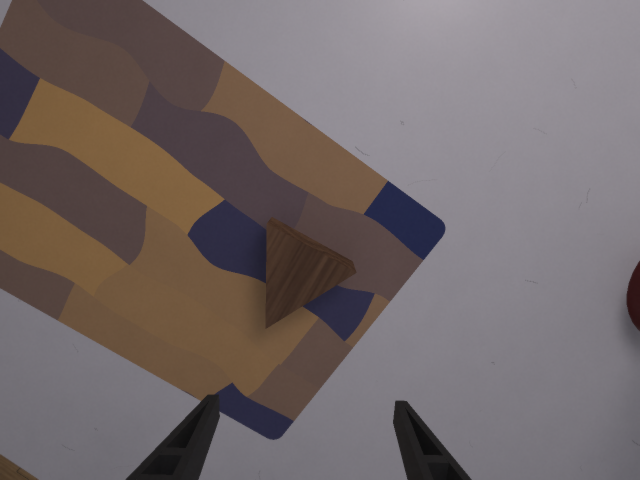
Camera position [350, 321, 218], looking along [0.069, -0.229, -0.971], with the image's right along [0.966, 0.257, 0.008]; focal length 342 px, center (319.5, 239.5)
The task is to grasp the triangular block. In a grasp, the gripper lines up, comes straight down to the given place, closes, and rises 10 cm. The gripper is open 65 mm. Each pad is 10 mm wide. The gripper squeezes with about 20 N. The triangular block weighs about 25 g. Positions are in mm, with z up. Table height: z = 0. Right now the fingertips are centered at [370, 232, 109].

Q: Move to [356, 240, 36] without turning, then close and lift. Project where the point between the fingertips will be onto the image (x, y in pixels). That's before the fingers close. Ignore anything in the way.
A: [290, 299]

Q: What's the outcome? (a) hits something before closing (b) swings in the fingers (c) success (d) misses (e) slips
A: d
